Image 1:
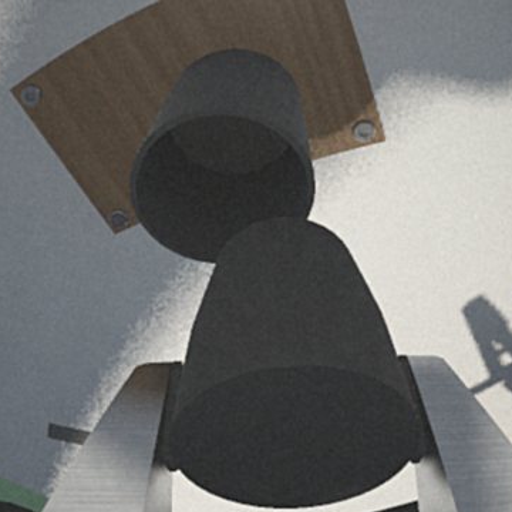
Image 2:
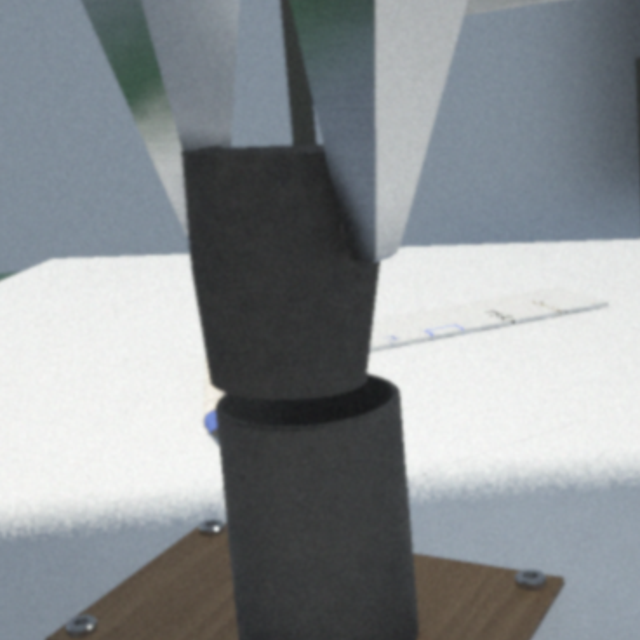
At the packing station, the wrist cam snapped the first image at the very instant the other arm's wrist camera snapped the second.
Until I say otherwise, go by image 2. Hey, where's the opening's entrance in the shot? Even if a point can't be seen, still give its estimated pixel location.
(307, 396)
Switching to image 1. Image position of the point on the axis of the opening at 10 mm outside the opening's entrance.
(217, 222)
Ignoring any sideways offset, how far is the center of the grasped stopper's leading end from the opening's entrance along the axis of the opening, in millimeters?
9.4 mm
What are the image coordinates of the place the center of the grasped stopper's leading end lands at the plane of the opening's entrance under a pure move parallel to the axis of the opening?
(283, 249)
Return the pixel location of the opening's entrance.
(221, 194)
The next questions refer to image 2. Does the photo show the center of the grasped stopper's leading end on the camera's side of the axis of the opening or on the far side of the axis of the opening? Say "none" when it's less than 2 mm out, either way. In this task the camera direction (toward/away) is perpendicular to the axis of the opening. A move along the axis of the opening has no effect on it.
camera's side
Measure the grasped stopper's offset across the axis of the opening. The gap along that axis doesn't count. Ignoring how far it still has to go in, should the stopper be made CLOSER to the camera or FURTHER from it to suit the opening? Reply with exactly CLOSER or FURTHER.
FURTHER
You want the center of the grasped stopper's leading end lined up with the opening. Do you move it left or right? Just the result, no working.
right
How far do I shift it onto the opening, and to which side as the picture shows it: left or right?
3.2 mm to the right
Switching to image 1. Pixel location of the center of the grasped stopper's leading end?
(284, 278)
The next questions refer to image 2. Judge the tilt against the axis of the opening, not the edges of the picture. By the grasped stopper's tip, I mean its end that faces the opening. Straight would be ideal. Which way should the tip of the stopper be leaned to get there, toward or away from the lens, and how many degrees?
Away from the lens, 2.8°
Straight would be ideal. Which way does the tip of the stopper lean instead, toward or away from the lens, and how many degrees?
Toward the lens, 2.8°
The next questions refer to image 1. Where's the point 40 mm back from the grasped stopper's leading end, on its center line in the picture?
(295, 450)
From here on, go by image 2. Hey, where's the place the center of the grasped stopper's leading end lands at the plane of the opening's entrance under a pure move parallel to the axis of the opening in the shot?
(292, 430)
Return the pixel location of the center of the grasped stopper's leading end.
(288, 378)
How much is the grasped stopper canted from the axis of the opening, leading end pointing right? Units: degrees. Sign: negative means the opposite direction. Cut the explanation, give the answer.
-3.7
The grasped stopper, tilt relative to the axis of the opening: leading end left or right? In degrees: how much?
left, 3.7°
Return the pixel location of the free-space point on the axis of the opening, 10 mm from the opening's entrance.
(302, 346)
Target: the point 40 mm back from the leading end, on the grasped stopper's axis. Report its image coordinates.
(282, 151)
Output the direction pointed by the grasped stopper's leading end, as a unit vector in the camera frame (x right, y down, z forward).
[0.03, 0.99, 0.10]
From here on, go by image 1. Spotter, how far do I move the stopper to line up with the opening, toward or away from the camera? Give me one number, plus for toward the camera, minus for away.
+13.4 mm
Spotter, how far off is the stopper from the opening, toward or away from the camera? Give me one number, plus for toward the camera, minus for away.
-13.4 mm
